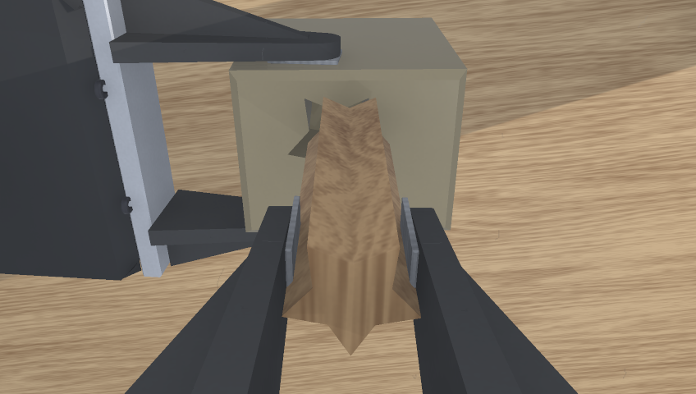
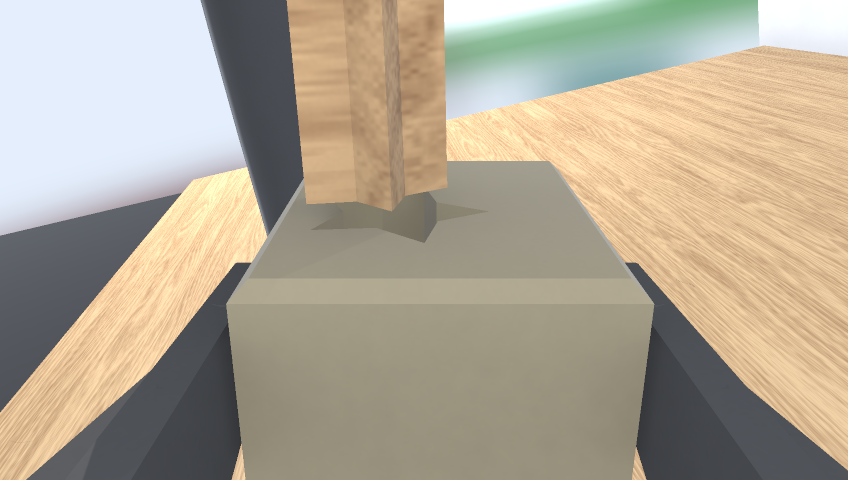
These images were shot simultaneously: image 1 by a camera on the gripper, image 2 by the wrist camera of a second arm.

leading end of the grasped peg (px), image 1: (349, 130)
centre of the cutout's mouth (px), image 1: (337, 139)
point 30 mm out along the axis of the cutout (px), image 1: (337, 196)
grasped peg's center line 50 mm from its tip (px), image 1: (351, 236)
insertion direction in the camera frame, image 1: [-0.02, -0.49, 0.87]
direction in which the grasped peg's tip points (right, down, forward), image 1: [-0.01, -0.46, 0.89]
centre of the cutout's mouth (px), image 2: (395, 211)
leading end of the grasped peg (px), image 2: (373, 189)
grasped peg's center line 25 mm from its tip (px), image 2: (362, 8)
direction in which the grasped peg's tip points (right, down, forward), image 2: [0.03, 0.93, 0.36]
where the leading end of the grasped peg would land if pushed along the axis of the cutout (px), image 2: (373, 205)
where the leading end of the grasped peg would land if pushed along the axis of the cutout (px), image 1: (348, 127)
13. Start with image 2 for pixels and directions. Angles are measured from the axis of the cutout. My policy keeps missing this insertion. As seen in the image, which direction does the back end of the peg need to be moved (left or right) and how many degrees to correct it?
Right, 2 degrees
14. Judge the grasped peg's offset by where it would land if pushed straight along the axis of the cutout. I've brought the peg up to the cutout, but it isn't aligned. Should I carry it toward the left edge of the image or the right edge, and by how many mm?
The right edge, 3 mm
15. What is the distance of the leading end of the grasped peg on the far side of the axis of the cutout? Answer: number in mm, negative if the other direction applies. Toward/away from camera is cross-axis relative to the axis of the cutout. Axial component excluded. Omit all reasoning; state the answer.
3
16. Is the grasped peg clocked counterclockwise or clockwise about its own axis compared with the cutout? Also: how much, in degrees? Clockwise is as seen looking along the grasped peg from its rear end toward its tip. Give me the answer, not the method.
clockwise, 1°
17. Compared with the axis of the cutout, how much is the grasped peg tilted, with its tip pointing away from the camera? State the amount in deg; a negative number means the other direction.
1
